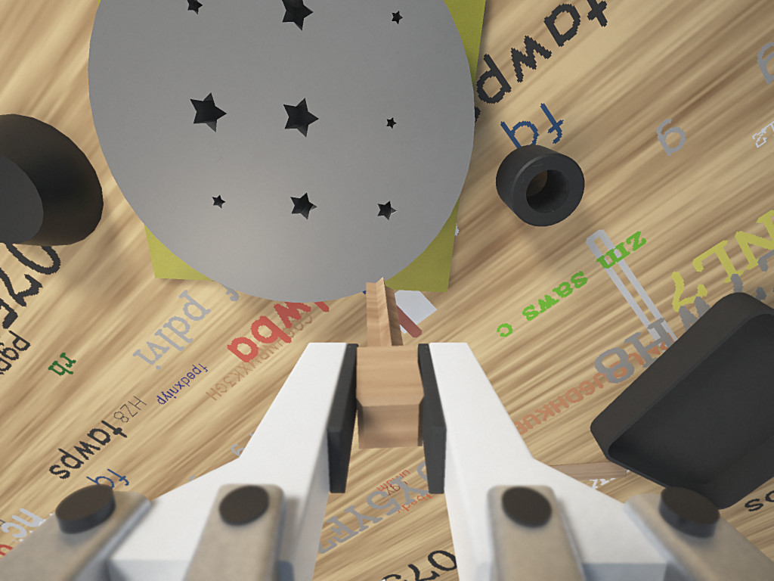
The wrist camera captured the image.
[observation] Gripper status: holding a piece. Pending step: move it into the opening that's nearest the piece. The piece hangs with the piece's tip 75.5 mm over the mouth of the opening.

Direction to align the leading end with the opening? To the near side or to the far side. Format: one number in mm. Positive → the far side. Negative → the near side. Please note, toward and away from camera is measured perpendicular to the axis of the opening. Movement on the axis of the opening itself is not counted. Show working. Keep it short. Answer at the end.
Leading end at (378, 290), opening at (386, 210)
Gap along the axis ≈ 75.5 mm
Pushed straight in, it lands at (382, 215)
Its miss has a component of 4.9 px to the far side
Scale that way ≈ 2.21 px/mm
Offset = 4.9 / 2.21 = 2.2 mm
Final answer: -2.2

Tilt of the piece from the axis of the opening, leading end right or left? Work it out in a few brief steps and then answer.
Leading end at (378, 290)
50 mm back along its center line: (389, 408)
If it were straight, that would be at (372, 415)
The difference has a component of 16.2 px right
At about 5.67 px/mm, that's 16.2 / 5.67 = 2.9 mm
Its back end leans asin(2.9 / 50) = 3° that way, so its leading end points left
Final answer: left

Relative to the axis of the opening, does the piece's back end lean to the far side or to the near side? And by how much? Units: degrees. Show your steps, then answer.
If it were straight, the piece would be seen about 26° from end-on
It's seen about 25° from end-on
Its back end leans 26 - 25 = 1° to the near side, so its leading end points to the far side
Final answer: 1° to the near side

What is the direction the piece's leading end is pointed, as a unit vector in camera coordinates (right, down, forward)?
[-0.05, -0.41, 0.91]

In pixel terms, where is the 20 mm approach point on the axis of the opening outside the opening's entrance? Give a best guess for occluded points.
(386, 224)

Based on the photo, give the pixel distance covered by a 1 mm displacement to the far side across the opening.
2.2
